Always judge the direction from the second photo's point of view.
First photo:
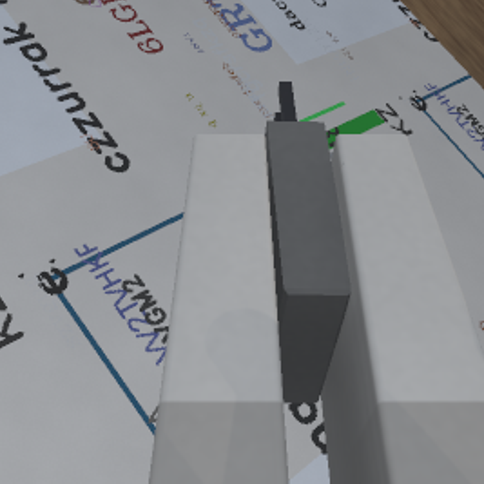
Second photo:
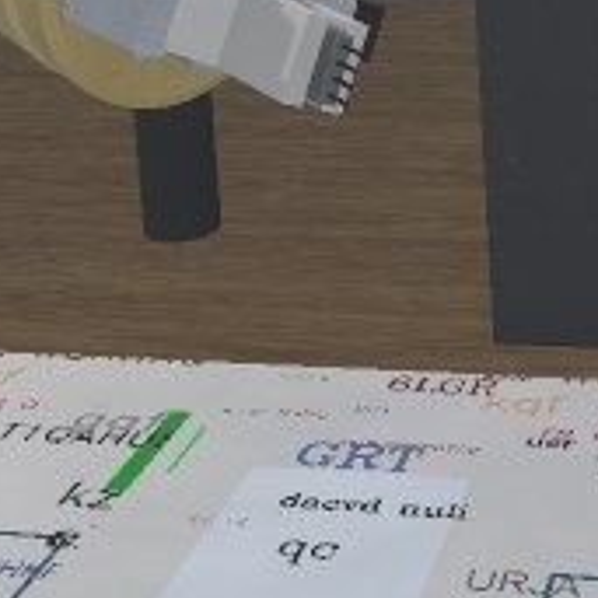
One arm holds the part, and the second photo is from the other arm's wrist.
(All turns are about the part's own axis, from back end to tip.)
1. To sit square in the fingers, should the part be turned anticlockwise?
no
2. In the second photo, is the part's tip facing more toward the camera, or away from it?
toward
